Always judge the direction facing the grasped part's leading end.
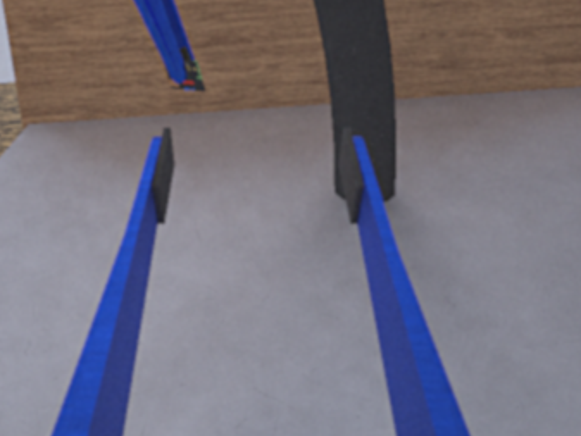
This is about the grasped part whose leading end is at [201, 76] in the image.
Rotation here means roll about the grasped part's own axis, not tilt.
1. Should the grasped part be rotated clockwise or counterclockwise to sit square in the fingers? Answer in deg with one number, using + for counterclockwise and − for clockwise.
-14
